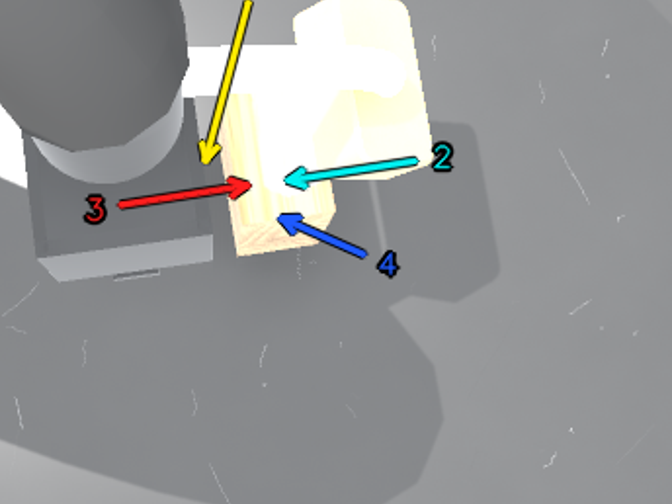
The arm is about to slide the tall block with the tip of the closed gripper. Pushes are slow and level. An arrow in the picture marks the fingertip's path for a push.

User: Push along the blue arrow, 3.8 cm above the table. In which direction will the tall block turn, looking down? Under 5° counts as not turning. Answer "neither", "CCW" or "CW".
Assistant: CW
